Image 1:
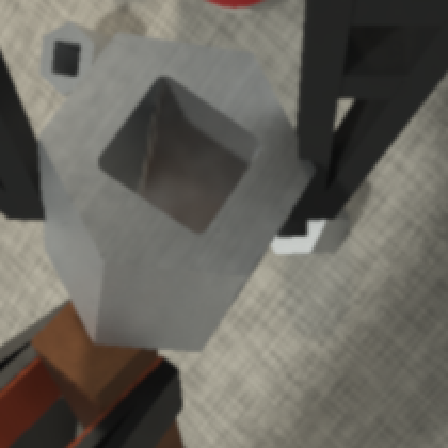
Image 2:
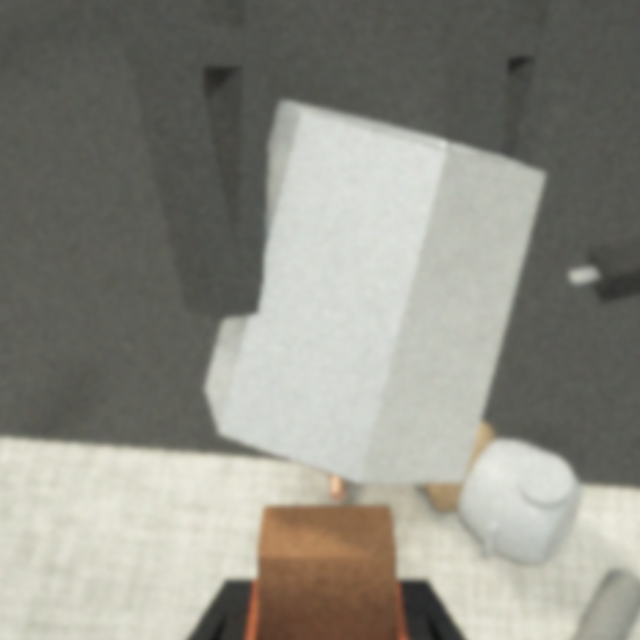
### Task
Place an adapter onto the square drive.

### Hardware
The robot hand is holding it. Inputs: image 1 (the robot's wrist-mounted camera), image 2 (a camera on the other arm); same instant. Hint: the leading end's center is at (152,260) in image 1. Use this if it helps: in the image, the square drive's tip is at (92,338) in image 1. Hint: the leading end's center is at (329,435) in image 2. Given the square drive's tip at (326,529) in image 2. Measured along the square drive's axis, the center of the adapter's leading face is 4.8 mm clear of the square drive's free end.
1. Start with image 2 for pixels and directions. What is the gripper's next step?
Tilt the adapter's back end 15° to the left, pivoting on its leading end. Roll it 10° clockwise, as seen from its back end. Move the adapter 12.9 mm toward the viewer. Then guide it straight on.
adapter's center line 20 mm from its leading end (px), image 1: (168,201)
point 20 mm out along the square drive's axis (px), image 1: (62,270)
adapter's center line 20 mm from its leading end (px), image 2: (378,248)
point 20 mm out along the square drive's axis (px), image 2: (326,318)
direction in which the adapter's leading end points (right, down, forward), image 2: [-0.25, 0.97, 0.02]
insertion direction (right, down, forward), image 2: [0.00, 1.00, 0.06]
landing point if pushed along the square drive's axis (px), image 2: (329,481)
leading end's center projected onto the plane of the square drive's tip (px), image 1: (155,277)
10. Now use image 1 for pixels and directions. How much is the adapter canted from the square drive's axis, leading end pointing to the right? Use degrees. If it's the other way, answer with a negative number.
-9
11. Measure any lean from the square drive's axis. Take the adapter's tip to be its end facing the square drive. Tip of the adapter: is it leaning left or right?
Left.
